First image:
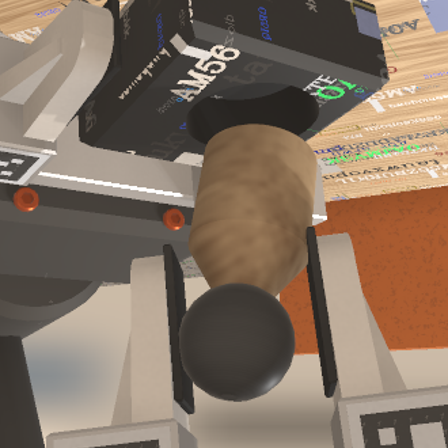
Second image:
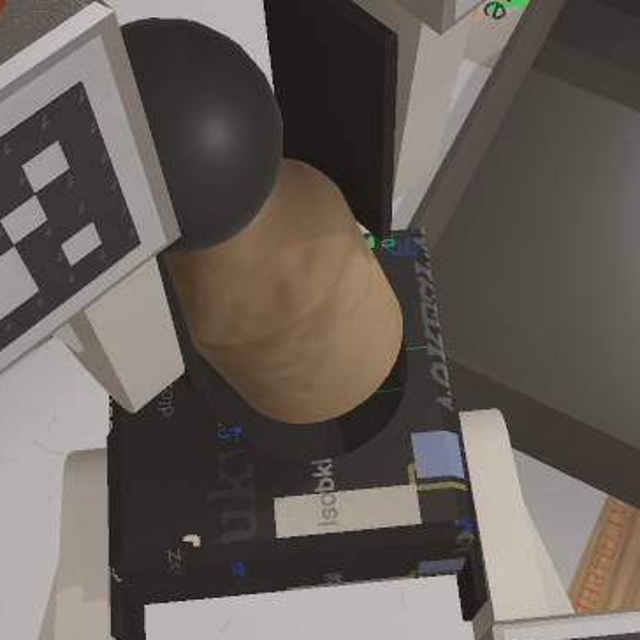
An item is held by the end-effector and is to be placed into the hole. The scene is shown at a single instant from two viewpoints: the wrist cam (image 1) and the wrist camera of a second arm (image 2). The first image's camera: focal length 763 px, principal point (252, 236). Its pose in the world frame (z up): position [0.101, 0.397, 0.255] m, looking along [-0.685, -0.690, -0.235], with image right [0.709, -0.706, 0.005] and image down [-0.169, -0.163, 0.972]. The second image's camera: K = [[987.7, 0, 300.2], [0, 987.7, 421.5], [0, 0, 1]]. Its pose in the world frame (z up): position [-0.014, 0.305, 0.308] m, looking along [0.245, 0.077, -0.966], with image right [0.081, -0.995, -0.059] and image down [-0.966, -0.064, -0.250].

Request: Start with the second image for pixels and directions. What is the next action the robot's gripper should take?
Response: Tilt the item's back end 17° right, pivoting on its leading end. Then slide it straight in.
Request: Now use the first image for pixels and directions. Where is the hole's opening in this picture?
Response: (252, 118)
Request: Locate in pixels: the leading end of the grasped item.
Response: (260, 158)
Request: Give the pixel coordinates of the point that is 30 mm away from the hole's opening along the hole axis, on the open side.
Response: (274, 293)
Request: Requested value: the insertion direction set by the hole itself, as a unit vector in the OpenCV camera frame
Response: [-0.11, -0.93, 0.34]
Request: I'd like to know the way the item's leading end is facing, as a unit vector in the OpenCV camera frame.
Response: [0.11, -0.85, 0.52]
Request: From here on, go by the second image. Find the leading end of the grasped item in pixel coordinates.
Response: (315, 341)
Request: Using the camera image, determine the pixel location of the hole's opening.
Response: (305, 365)
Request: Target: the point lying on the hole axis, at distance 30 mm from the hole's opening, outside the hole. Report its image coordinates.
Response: (289, 198)
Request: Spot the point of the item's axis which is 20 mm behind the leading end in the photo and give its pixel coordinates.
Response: (237, 233)
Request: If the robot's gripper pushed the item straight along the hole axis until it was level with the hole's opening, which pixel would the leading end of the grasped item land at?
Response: (317, 370)
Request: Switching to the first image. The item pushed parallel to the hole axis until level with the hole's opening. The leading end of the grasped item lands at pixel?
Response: (256, 122)
